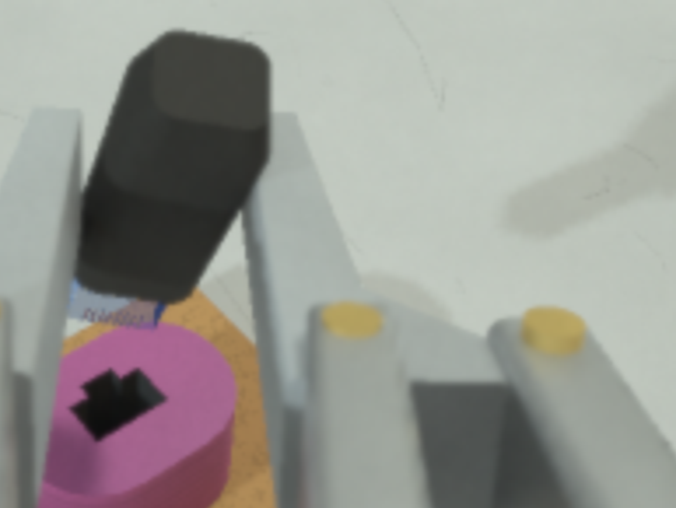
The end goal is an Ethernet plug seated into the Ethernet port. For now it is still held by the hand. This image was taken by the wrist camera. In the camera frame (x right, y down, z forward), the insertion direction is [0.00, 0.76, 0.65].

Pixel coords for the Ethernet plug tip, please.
[111, 301]

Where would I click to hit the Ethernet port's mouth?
[118, 403]

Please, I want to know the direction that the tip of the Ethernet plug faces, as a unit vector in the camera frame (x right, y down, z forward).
[-0.20, 0.54, 0.82]

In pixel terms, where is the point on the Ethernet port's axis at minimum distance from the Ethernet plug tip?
[116, 308]

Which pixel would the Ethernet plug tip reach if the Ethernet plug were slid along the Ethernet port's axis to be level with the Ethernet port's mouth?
[113, 397]

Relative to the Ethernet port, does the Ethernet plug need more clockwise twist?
No.

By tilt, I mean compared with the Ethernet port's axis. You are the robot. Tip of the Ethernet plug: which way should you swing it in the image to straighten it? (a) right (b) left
a

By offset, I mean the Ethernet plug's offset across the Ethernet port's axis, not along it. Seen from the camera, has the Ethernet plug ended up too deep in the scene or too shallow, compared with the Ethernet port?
Too deep

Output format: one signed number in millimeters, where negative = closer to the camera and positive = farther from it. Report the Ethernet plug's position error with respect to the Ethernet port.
1.1

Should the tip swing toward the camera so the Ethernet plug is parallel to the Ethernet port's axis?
Yes

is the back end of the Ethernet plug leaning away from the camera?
no
